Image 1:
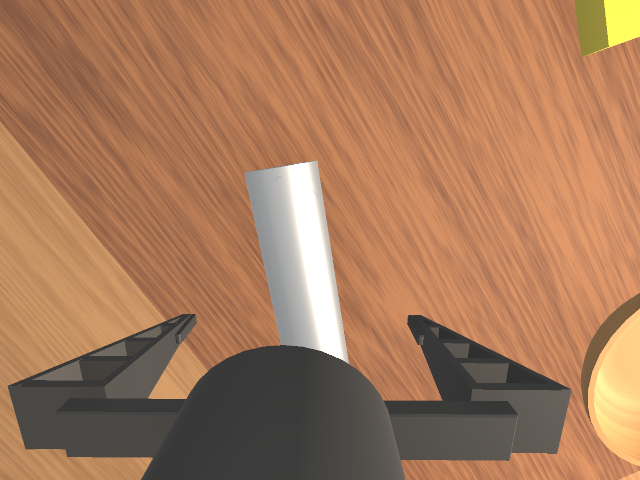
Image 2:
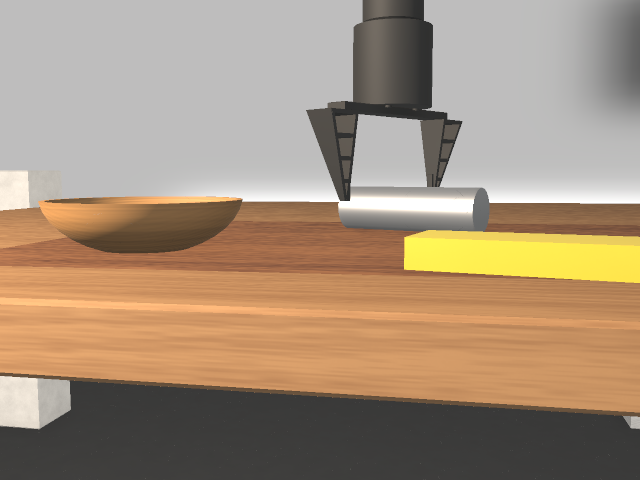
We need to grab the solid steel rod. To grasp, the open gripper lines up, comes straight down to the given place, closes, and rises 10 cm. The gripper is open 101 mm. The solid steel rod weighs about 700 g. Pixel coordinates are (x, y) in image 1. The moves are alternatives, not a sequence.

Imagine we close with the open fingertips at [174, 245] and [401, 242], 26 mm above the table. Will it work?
No

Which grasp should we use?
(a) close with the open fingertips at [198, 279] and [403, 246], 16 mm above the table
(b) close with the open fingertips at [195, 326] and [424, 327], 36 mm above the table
(a)

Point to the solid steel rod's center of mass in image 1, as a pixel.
[301, 277]
